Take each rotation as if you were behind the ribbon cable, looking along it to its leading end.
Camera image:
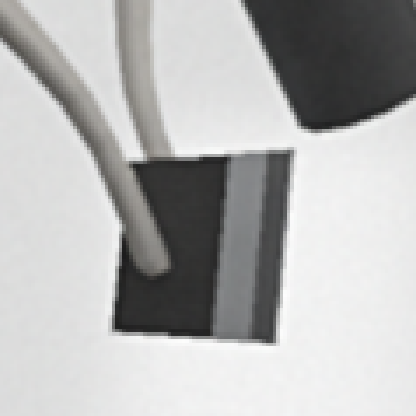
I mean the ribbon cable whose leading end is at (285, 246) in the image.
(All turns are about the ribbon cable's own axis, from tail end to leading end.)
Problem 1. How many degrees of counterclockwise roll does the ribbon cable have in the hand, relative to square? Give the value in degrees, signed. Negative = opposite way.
20

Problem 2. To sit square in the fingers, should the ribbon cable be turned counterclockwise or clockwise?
clockwise

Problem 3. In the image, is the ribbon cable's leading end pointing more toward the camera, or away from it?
toward
